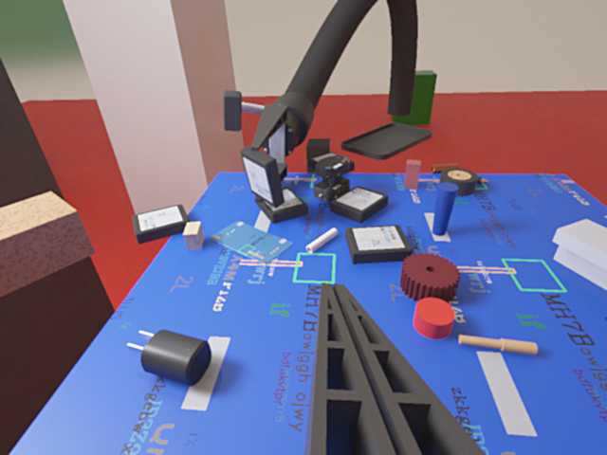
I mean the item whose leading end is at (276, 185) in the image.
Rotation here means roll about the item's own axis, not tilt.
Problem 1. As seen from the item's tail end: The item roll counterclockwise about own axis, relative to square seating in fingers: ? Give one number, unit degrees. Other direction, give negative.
-12
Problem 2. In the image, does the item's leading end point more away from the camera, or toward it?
toward
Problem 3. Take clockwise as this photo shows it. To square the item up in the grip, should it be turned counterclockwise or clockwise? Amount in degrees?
clockwise, 12°
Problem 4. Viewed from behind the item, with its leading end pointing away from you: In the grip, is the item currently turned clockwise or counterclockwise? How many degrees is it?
clockwise, 12°
